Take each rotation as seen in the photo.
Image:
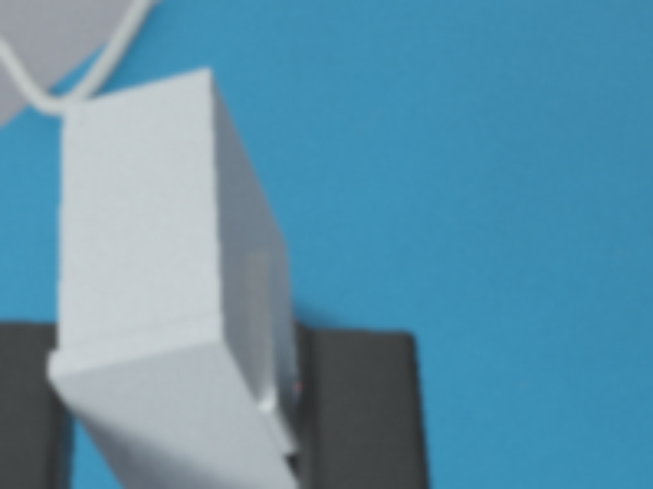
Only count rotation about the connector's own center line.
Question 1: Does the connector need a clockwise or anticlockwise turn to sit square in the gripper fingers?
clockwise
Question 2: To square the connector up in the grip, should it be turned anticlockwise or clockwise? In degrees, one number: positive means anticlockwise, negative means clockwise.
-19
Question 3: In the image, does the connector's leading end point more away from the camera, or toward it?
away
